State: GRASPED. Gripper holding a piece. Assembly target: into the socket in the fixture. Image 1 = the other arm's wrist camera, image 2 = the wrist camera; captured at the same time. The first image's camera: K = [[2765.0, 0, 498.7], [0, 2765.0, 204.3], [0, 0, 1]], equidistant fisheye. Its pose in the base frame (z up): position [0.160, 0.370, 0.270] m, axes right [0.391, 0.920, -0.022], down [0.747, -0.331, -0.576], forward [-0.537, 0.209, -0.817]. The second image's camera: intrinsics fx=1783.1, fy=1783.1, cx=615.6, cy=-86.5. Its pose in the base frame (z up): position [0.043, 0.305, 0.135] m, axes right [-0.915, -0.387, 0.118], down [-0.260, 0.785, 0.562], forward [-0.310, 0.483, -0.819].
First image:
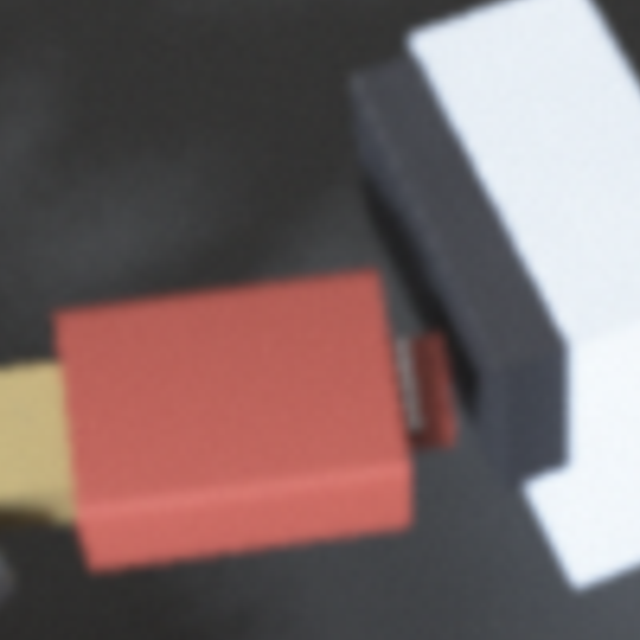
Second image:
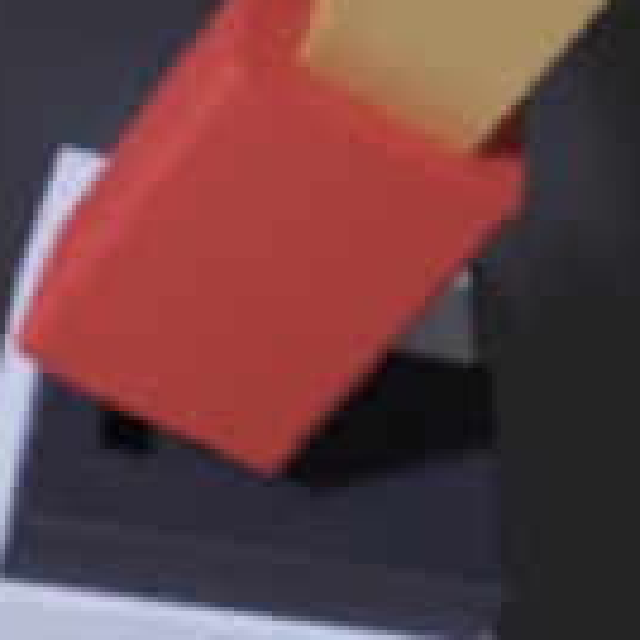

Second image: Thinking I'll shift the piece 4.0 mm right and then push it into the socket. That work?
No. Swing the piece's rear end 14° left, pivoting on its leading end. Twist it 7° counterclockwise, as seen from its rear end. Then make that move, and guide it straight in.
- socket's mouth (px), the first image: (457, 345)
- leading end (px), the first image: (447, 390)
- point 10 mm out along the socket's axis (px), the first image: (364, 380)
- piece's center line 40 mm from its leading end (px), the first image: (46, 444)
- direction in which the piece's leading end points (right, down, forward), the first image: [0.99, -0.13, 0.10]
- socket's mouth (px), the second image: (173, 424)
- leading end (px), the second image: (134, 384)
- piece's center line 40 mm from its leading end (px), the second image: (412, 50)
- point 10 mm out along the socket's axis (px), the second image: (208, 339)
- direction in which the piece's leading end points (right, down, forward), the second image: [-0.59, 0.69, 0.42]
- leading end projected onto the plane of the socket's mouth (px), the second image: (125, 407)
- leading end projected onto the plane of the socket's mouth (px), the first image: (473, 380)
